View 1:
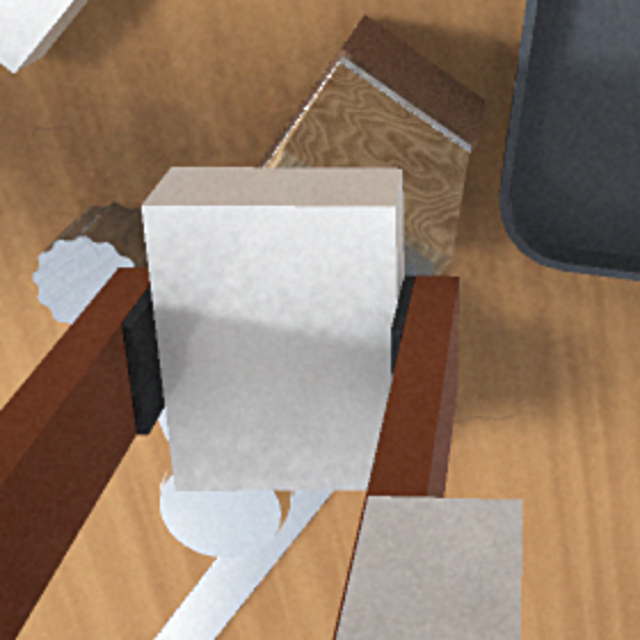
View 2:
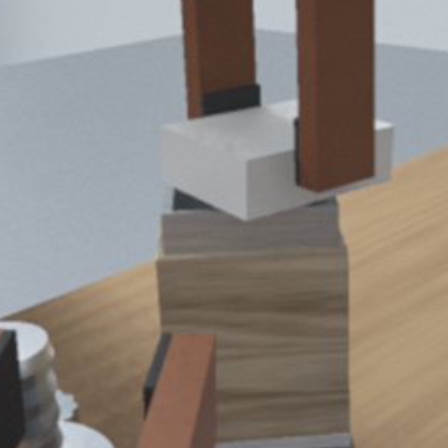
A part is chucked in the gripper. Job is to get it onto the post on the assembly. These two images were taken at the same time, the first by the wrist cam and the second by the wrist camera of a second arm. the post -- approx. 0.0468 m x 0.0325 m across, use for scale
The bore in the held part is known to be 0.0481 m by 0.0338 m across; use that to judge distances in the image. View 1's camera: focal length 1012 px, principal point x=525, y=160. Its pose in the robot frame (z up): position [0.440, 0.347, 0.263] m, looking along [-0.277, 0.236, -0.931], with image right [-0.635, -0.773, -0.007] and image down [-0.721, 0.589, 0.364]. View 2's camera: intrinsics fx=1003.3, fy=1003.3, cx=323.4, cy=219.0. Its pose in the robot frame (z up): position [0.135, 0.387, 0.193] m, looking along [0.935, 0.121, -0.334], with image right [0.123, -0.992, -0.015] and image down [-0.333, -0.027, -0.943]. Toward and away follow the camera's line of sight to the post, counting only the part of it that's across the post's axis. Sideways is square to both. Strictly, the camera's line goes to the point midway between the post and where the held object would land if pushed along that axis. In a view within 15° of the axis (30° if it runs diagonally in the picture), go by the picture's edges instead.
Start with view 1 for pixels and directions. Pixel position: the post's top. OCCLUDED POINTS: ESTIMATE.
x=278, y=338

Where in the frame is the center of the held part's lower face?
x=296, y=306

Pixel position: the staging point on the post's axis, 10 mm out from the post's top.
x=264, y=369

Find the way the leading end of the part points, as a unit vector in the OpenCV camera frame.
[-0.04, -0.35, 0.93]

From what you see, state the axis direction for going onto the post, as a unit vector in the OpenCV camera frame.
[0.01, -0.36, 0.93]

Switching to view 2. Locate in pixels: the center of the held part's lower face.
x=278, y=181

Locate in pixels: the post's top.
x=248, y=190

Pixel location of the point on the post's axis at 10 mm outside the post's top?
x=246, y=156

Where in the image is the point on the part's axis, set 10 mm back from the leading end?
x=278, y=147

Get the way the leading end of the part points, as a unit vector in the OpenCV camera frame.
[-0.03, 0.93, 0.36]

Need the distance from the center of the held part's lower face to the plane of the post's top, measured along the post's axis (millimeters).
1.9

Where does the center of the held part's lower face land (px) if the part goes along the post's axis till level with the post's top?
x=278, y=188

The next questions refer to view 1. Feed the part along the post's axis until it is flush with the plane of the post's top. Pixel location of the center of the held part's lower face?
x=298, y=301

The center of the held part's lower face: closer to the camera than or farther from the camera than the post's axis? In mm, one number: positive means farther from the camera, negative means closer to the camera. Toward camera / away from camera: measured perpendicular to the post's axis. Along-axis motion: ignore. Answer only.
-8.5

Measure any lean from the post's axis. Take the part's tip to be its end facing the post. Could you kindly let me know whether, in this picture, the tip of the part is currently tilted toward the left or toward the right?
The tip is tilted toward the left.

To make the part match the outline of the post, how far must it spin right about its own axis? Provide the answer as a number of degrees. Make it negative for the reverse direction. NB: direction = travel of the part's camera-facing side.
36

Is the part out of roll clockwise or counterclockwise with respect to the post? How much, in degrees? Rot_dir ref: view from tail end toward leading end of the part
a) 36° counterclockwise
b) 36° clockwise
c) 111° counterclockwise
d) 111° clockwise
a

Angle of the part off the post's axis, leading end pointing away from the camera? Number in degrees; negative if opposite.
2

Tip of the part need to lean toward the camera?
Yes

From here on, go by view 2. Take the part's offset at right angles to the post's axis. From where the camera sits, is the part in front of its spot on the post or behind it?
behind
